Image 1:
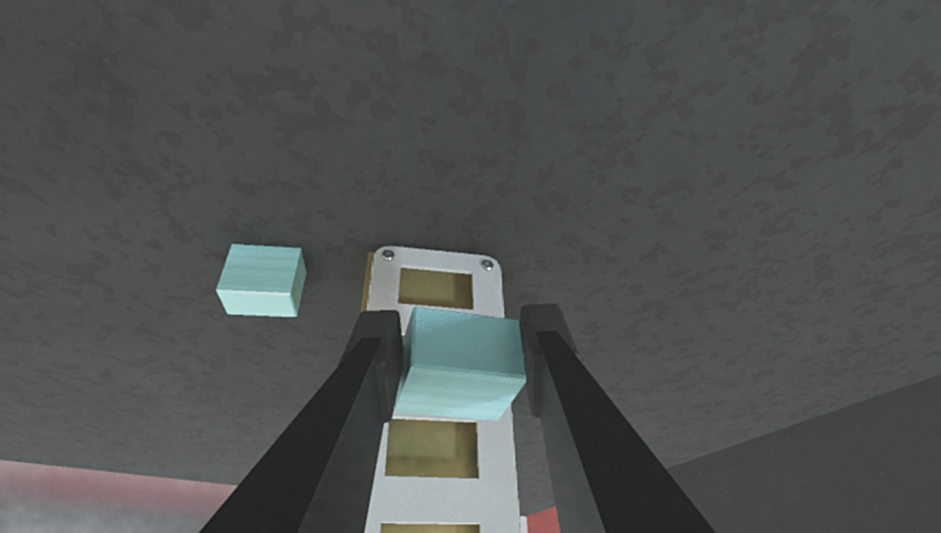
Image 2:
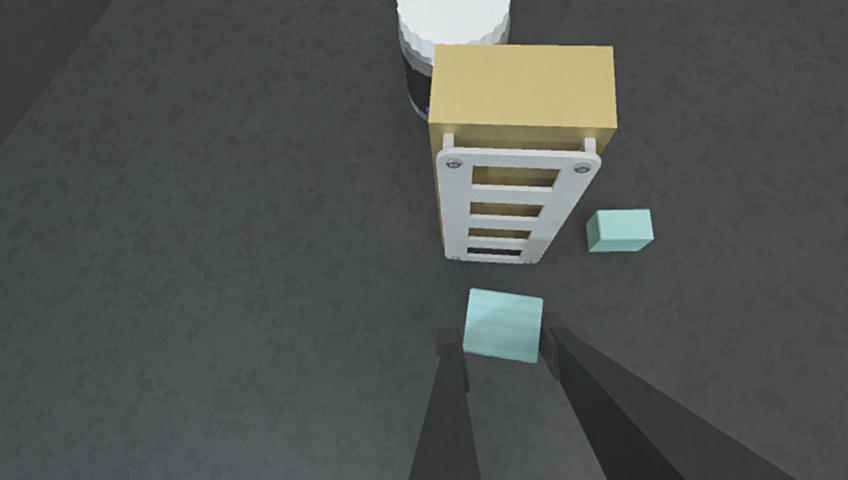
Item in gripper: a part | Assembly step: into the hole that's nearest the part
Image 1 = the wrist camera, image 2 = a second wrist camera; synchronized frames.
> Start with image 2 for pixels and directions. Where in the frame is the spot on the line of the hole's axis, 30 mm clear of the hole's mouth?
(503, 287)
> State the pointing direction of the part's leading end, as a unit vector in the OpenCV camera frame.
[0.16, -0.96, 0.23]
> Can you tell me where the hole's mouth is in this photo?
(505, 211)
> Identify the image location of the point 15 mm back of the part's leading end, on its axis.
(499, 335)
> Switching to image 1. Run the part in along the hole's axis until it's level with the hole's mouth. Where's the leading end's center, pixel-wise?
(430, 431)
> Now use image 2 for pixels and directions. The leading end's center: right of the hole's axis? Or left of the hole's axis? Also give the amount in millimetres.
1 mm right
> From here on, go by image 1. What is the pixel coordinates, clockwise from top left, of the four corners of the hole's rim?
(389, 416), (477, 420), (479, 478), (384, 476)
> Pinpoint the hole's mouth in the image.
(433, 446)
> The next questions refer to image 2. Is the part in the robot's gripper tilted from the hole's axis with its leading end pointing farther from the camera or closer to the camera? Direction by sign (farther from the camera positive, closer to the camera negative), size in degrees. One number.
-3
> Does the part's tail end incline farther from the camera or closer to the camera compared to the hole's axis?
Farther
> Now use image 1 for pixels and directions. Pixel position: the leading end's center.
(446, 388)
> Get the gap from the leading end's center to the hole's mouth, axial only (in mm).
32
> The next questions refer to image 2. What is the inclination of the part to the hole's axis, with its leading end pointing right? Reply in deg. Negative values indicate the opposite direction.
5
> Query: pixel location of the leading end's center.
(504, 295)
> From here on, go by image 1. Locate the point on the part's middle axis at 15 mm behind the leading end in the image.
(461, 358)
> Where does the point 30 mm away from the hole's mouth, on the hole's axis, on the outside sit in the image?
(448, 408)
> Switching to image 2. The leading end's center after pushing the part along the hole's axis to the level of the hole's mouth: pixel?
(506, 216)
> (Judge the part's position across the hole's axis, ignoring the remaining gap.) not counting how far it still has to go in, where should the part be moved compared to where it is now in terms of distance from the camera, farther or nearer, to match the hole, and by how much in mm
nearer, 5 mm
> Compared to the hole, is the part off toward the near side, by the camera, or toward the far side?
Toward the far side, 5 mm.
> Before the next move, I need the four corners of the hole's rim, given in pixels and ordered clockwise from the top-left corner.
(470, 201), (545, 205), (537, 221), (469, 218)
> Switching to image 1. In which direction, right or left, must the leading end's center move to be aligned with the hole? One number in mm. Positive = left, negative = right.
-2
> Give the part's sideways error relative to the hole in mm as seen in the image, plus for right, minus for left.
-2 mm
